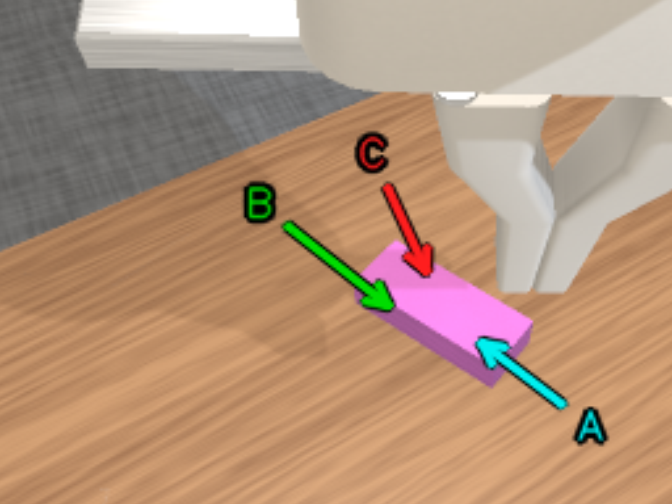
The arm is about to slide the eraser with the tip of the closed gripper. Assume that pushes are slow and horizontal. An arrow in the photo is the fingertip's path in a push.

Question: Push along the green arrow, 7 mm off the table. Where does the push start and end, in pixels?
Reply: From (287, 226) to (388, 305)

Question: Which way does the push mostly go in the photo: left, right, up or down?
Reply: right

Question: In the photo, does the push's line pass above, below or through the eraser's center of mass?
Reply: Below it

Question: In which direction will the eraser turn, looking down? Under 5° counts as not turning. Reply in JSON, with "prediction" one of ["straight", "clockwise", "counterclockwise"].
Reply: {"prediction": "counterclockwise"}
